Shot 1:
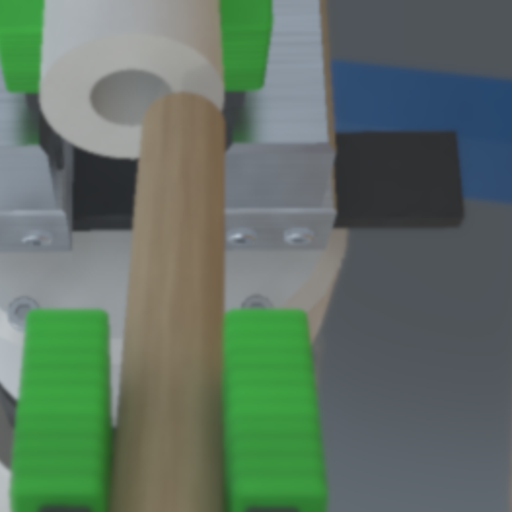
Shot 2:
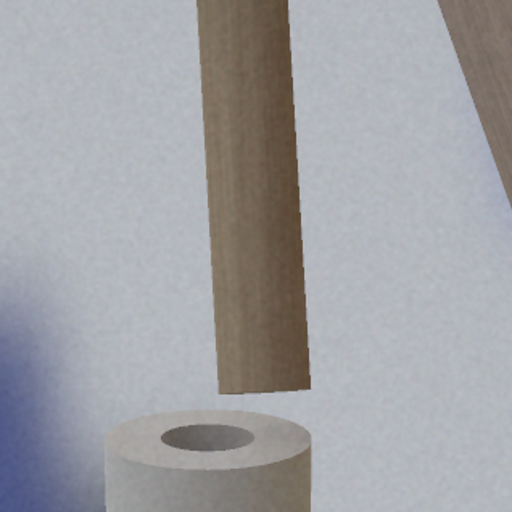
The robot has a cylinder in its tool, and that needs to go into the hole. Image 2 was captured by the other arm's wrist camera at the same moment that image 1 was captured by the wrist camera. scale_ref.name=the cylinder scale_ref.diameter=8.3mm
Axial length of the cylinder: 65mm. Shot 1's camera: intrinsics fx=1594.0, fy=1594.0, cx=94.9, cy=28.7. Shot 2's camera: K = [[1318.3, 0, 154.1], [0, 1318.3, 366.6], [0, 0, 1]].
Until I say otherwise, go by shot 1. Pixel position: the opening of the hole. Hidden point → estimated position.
(131, 98)

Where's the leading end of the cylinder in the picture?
(183, 127)

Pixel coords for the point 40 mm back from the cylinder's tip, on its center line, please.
(171, 400)

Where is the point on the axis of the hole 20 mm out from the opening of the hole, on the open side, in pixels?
(131, 256)

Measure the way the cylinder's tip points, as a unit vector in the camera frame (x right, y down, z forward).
[0.07, -0.48, 0.87]

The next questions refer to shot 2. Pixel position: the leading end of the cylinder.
(264, 391)

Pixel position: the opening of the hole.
(207, 437)

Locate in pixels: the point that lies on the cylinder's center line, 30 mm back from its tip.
(245, 63)

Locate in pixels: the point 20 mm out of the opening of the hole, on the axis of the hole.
(206, 217)

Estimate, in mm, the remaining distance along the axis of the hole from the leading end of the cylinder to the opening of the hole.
4.2 mm

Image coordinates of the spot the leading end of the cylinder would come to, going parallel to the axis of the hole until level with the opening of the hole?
(264, 436)

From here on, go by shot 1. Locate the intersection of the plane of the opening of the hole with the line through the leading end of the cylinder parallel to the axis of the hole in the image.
(182, 96)

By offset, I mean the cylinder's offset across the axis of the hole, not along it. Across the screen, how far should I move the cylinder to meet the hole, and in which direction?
5.2 mm to the left

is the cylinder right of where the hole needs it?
yes

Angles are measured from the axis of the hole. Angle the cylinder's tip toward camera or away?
toward

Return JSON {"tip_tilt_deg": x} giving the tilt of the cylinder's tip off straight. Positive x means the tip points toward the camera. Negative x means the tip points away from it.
{"tip_tilt_deg": -16.4}

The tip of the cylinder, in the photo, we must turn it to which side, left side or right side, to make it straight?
left

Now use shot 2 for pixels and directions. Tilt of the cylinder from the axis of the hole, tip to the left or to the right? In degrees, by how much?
right, 3.1°

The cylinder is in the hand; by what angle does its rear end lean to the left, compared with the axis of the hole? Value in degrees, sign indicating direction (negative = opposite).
3.1
